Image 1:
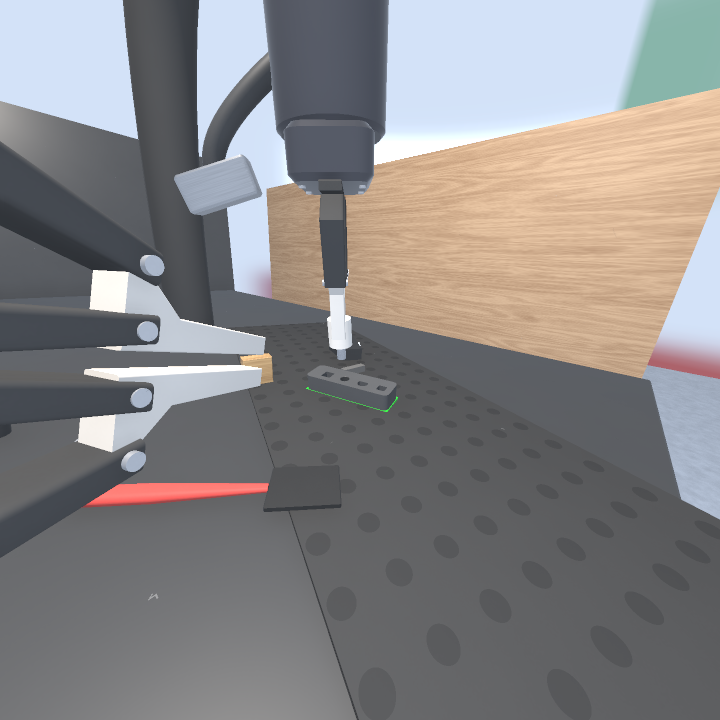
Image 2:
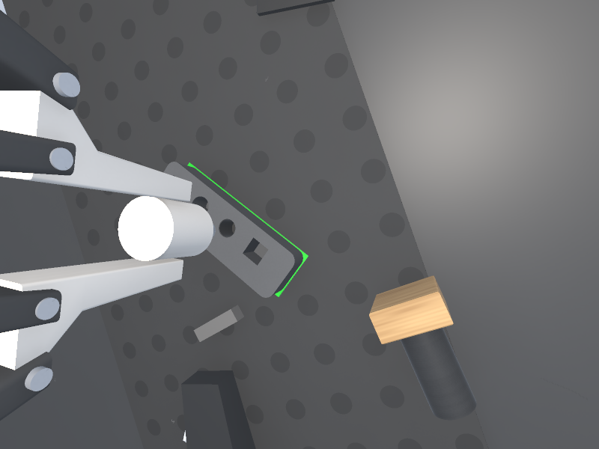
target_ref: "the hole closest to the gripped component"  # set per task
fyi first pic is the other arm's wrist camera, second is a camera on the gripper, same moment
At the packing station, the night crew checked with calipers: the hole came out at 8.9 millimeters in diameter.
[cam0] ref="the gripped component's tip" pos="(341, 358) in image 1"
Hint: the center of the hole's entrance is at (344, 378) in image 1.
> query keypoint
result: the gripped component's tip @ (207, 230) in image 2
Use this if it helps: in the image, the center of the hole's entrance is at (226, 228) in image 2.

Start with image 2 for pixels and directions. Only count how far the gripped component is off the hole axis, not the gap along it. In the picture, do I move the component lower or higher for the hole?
Move it higher in the picture.
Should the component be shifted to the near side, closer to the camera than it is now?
No
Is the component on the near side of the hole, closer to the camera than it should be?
Yes
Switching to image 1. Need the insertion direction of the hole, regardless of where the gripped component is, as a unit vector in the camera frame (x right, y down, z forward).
[0.00, 0.91, 0.42]
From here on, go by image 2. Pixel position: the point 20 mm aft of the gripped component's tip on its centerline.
(180, 229)
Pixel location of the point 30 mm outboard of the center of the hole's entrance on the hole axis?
(191, 227)
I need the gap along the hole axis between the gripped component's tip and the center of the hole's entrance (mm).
22
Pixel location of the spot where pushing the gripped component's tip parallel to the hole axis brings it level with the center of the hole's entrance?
(230, 230)
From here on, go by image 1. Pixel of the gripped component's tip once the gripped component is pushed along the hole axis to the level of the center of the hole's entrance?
(342, 378)
